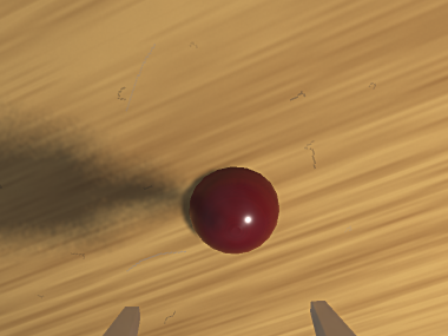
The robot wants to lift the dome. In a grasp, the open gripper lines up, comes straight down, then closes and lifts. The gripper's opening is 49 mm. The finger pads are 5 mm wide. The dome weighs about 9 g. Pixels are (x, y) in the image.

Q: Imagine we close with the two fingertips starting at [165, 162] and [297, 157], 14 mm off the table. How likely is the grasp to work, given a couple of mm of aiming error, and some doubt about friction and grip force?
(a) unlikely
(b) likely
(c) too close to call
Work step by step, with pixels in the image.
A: Way in: clear.
Between the pads: nothing. They close 12 mm to the side of it.
Answer: a
